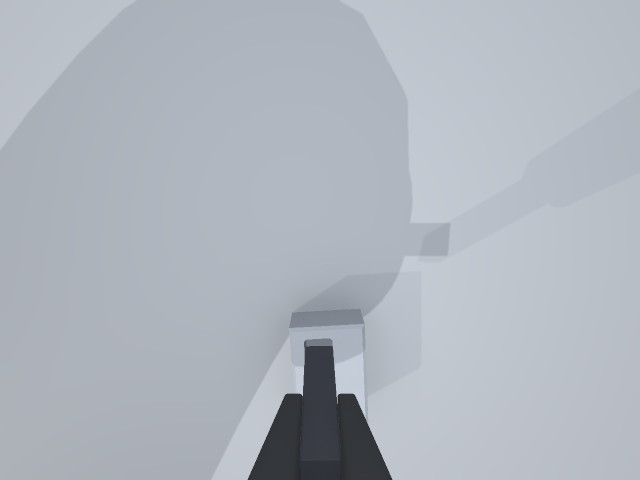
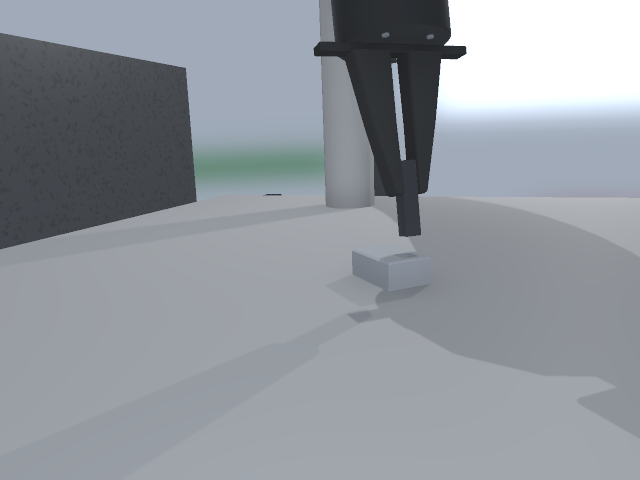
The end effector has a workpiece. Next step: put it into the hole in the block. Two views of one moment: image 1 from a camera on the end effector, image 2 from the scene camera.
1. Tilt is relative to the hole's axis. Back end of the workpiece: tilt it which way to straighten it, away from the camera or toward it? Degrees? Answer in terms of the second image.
Toward the camera, 7°
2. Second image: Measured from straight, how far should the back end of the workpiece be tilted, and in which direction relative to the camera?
7°, toward the camera
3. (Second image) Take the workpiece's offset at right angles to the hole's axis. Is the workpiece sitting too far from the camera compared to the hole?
No
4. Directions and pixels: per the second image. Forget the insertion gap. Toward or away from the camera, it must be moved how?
Away from the camera
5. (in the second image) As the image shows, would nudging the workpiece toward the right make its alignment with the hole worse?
Yes
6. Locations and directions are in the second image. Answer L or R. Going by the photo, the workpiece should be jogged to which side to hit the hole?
L
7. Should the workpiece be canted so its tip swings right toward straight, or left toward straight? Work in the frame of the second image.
Left
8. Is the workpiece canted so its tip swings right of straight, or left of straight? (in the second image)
Right
